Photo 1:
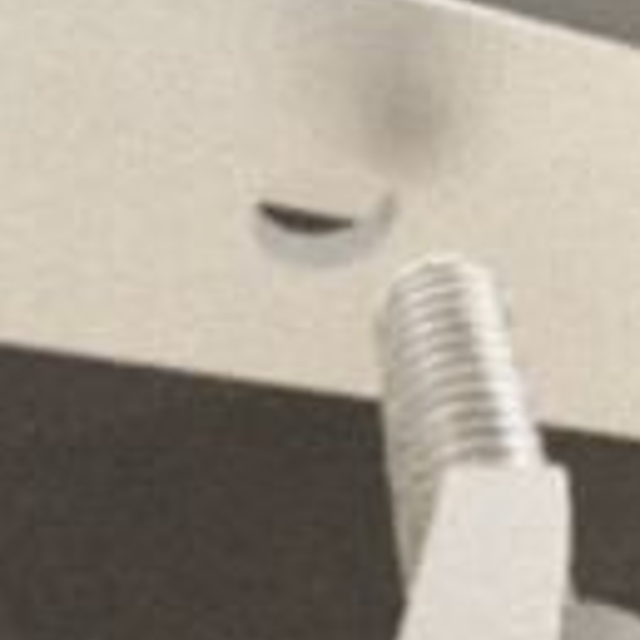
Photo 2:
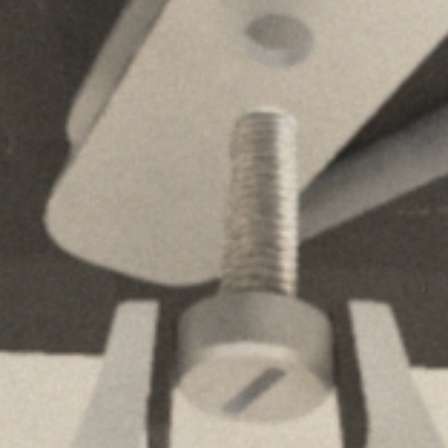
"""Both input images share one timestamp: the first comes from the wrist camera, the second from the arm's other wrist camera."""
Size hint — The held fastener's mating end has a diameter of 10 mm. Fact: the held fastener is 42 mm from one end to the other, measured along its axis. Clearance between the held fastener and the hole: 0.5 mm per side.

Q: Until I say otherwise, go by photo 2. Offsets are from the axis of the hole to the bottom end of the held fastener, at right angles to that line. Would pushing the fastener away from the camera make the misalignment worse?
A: Yes

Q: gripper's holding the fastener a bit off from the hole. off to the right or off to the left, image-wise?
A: to the left

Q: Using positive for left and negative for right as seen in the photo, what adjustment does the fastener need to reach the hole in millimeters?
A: -1.3 mm

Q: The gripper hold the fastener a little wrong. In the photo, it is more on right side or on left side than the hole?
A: Left side
